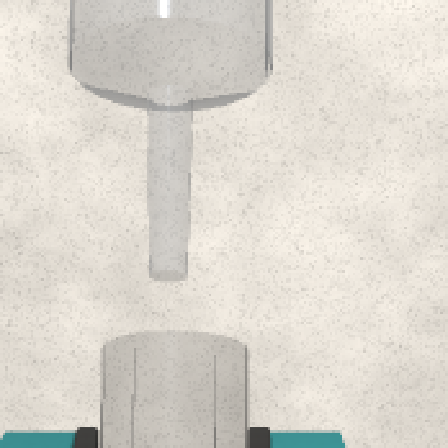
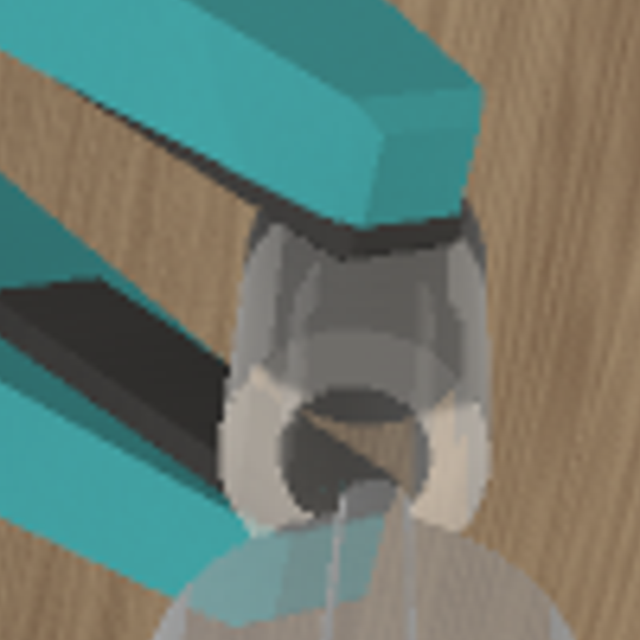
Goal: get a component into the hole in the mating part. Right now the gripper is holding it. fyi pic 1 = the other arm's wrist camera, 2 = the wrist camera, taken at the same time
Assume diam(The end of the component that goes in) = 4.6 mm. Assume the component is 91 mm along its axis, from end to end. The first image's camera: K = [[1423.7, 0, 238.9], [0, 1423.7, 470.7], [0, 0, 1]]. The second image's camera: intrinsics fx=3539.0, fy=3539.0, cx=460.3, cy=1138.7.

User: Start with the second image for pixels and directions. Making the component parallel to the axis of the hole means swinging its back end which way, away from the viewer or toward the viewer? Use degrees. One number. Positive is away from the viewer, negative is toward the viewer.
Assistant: 0
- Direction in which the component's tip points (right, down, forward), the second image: [0.00, -0.57, 0.82]
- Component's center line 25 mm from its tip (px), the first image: x=170, y=37
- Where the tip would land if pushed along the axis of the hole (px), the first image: x=167, y=353
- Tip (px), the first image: x=168, y=276

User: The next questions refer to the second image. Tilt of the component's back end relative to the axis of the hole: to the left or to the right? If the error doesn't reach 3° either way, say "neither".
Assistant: neither
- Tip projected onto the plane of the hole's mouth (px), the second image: x=377, y=448
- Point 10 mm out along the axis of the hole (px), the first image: x=176, y=250
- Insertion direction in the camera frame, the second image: [0.00, -0.57, 0.82]
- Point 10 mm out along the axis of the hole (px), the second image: x=349, y=542
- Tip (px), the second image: x=374, y=513
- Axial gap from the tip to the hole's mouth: 8 mm

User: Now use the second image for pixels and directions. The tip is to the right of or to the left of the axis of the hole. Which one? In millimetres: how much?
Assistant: Right, 1 mm

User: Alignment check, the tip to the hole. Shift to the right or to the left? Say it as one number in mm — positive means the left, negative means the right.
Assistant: 1
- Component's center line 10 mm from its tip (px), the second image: x=370, y=604
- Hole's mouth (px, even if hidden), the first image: x=175, y=350
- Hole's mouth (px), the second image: x=354, y=457

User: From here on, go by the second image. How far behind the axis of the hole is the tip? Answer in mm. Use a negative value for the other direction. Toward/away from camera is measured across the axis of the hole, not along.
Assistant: -1

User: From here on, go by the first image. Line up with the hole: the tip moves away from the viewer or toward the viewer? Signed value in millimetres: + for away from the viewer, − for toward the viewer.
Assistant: -1
